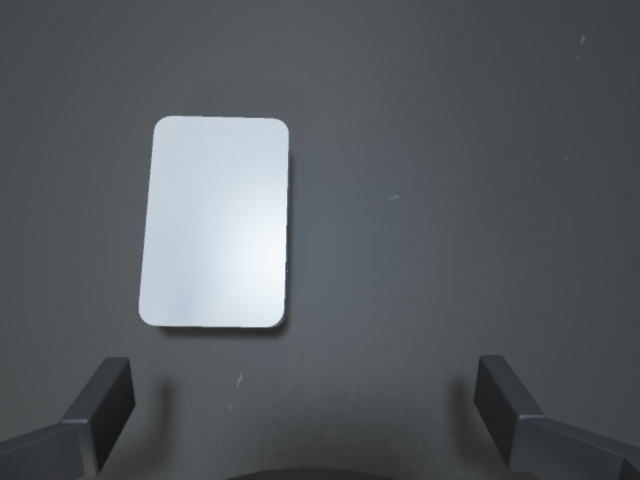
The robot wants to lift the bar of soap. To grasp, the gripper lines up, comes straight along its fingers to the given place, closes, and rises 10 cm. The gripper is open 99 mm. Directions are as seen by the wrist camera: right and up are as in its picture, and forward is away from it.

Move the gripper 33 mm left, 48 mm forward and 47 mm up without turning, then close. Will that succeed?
Yes.

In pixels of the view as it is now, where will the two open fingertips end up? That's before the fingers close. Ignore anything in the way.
(99, 222) and (352, 222)

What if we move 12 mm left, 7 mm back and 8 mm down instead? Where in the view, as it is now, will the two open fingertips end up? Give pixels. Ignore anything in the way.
(78, 419) and (439, 415)

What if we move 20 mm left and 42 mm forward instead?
(125, 348) and (387, 346)
